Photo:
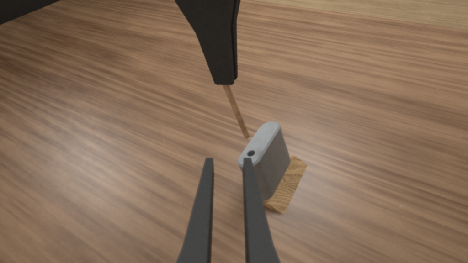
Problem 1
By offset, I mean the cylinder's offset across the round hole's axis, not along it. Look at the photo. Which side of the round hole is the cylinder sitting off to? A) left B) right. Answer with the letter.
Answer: B

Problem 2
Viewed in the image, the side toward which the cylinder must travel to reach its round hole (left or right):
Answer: Left

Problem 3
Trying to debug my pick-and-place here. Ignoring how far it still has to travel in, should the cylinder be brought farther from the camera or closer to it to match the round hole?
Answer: Closer
